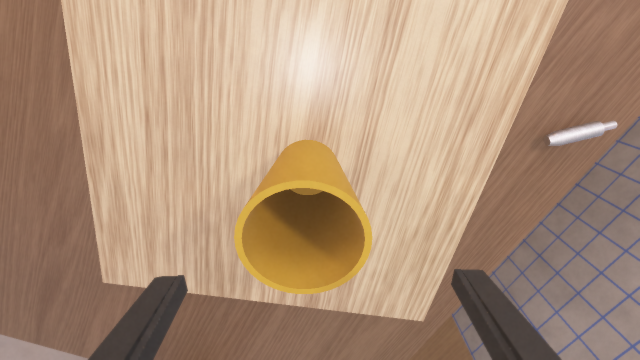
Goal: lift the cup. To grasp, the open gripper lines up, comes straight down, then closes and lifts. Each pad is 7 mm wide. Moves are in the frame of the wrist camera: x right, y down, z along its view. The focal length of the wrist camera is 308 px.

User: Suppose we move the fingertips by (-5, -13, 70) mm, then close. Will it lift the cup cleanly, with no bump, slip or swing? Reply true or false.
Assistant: true

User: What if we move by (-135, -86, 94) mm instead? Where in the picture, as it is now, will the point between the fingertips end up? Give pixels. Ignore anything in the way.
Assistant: (110, 98)

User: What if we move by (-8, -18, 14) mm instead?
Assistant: (298, 221)

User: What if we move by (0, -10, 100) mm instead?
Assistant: (319, 215)

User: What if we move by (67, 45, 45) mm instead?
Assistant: (457, 341)

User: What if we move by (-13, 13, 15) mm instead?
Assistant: (286, 301)
